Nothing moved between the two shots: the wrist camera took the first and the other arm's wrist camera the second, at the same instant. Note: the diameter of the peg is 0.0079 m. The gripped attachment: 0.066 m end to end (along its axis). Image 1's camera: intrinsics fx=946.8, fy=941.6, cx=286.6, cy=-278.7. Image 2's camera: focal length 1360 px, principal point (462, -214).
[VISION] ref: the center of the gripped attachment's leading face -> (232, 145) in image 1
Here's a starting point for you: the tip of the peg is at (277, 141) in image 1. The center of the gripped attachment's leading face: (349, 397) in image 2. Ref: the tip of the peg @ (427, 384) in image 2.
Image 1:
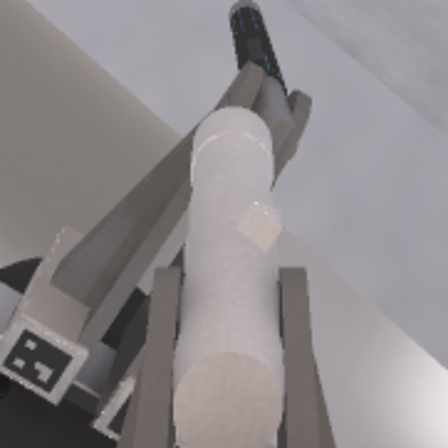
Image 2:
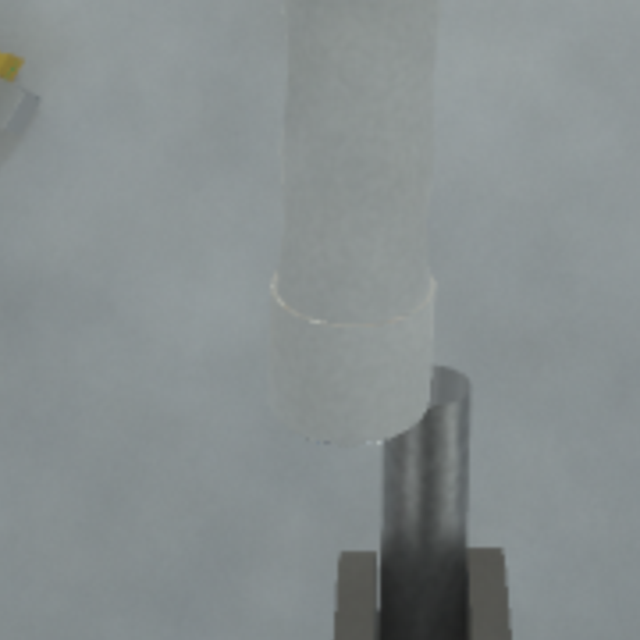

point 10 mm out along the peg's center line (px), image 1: (281, 160)
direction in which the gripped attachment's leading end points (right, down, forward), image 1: [-0.05, 0.01, 1.00]
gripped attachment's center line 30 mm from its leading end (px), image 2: (361, 70)
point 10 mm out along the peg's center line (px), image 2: (430, 276)
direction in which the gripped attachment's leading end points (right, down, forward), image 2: [-0.04, 0.99, 0.15]
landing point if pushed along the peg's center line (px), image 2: (349, 407)
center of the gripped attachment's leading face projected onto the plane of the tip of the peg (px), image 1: (232, 143)
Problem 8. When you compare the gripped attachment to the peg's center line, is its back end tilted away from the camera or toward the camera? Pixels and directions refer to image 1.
away
